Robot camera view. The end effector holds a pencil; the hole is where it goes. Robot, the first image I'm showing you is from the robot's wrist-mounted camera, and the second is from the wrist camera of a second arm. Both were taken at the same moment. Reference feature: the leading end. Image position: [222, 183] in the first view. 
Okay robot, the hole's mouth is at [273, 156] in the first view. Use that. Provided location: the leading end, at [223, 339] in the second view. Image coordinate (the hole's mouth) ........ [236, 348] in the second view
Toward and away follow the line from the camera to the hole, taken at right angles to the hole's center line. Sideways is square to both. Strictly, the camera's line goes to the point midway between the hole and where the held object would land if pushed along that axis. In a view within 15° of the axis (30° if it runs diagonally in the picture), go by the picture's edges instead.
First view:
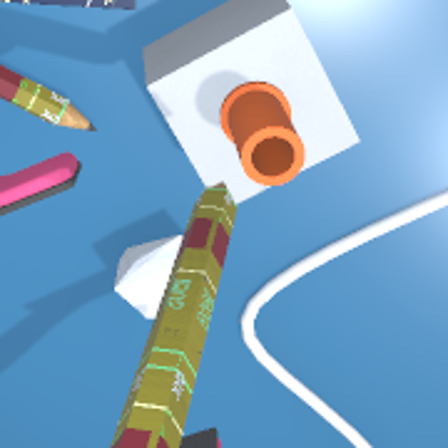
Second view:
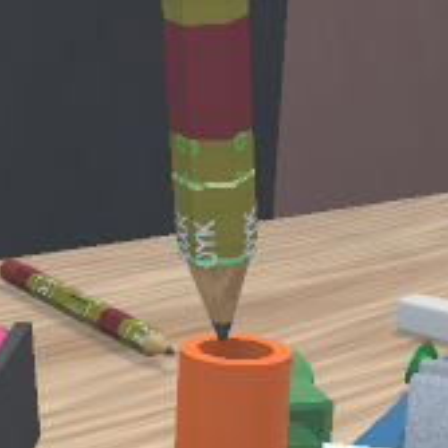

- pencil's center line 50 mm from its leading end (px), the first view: [194, 278]
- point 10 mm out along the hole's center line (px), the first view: [279, 171]
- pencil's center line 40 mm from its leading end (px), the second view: [207, 55]
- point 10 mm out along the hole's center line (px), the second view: [239, 283]
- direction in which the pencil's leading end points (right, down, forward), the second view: [0.02, 0.95, 0.32]
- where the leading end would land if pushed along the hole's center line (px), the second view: [221, 377]
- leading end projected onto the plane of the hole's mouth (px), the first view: [220, 175]
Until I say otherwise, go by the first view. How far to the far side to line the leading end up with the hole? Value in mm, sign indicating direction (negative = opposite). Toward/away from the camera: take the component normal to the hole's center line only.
0
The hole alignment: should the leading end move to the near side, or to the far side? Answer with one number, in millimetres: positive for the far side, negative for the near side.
0
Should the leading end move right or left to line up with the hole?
right
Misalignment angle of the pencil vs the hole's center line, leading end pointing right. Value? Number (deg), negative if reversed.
12
